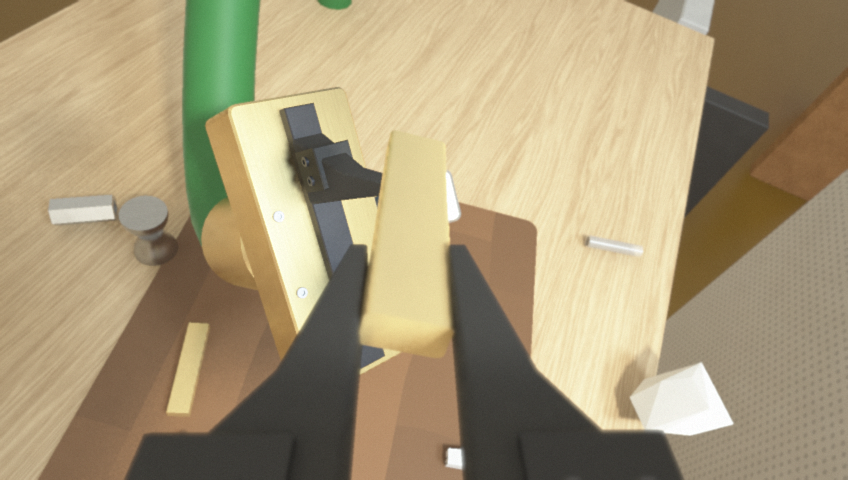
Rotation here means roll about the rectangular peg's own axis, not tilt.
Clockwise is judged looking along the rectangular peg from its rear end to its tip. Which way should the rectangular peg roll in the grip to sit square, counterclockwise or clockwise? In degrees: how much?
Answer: 13 degrees counterclockwise
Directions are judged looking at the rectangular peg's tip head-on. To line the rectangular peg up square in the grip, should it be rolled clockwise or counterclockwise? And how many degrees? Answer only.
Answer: 13 degrees clockwise
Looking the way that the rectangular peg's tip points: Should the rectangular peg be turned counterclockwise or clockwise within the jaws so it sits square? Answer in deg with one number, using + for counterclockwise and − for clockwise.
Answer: 13
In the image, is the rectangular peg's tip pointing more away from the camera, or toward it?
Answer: Away
